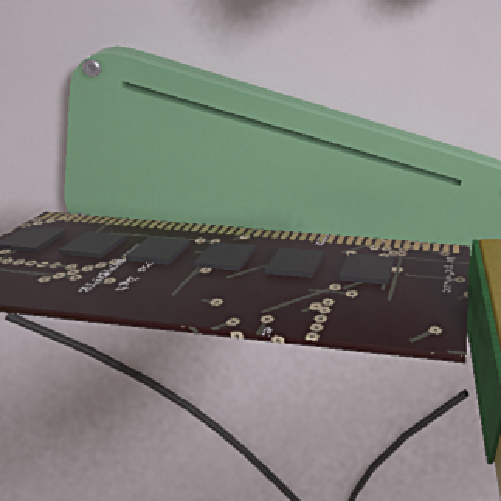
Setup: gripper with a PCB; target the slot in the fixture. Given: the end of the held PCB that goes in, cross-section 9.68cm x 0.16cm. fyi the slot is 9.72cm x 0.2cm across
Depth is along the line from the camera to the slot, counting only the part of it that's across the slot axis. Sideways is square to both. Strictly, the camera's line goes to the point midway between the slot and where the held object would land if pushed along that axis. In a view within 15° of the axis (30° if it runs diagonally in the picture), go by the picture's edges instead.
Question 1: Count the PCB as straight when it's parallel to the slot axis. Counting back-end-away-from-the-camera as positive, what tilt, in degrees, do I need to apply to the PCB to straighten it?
5 degrees
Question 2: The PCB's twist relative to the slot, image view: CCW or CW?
CCW
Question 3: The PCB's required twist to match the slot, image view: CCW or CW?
CW
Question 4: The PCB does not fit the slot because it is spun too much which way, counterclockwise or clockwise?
counterclockwise
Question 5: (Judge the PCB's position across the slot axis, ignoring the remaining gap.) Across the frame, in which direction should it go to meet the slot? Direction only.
right
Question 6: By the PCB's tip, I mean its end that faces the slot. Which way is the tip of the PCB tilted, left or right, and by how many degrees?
Right, 12 degrees
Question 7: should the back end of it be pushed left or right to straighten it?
right
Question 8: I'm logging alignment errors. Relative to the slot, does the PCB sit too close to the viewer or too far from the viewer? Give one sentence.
It sits too far from the viewer.
